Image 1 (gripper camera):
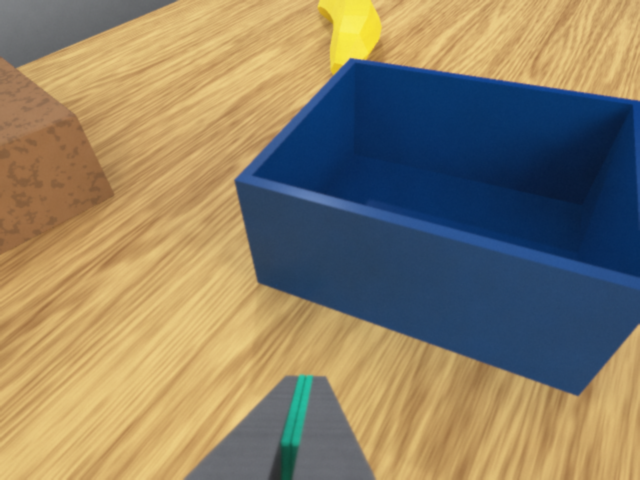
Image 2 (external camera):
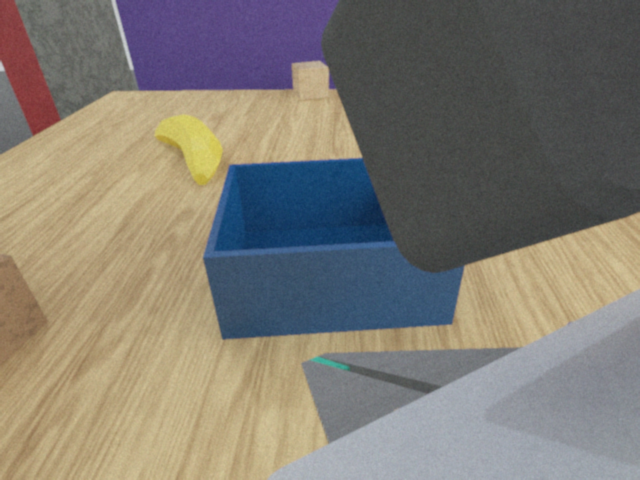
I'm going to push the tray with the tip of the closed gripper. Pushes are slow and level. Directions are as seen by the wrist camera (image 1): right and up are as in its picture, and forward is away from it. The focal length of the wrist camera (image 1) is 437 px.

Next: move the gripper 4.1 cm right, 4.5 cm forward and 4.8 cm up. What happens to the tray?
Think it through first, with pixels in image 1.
The push goes from (306, 393) to (425, 216).
In image 1, it goes mostly up.
The center of mass is at (440, 208). Projected to the push's height, it's at (444, 190).
The push's line passes through the center of mass.
Pushing up, through the center of mass, slides it with almost no turn.
Answer: It slides along with almost no turn.
